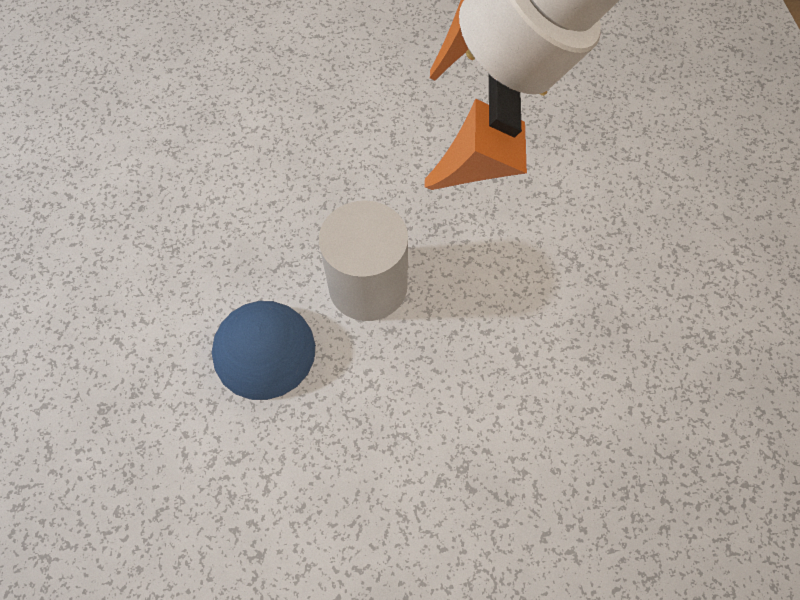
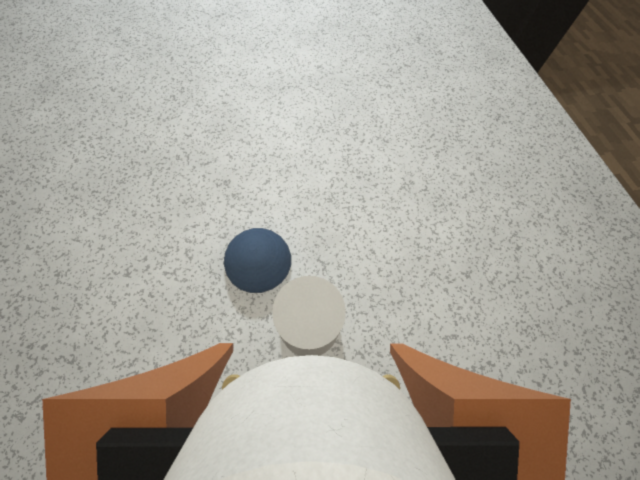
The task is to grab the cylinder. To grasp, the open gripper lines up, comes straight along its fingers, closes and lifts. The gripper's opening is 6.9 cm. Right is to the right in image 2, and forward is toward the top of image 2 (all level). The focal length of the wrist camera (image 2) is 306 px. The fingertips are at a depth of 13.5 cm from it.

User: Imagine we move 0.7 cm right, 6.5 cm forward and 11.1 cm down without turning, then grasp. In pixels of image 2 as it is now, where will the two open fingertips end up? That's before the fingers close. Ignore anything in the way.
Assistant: (280, 282) and (360, 283)

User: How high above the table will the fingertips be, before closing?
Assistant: 6.5 cm

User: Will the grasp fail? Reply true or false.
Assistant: true

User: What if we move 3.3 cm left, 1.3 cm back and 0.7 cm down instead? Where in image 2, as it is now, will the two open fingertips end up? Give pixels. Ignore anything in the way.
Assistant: (159, 378) and (316, 378)

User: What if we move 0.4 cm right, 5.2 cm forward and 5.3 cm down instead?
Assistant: (266, 274) and (369, 275)

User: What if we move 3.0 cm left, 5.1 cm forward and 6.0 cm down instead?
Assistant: (218, 279) and (319, 280)

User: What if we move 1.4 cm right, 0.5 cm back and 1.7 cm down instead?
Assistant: (269, 361) and (411, 361)

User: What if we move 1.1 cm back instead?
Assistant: (230, 373) and (392, 373)

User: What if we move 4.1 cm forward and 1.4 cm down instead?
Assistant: (249, 269) and (376, 270)

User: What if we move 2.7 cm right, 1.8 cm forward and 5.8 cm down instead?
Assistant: (300, 328) and (408, 329)

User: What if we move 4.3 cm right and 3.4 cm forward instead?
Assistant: (329, 274) and (468, 276)
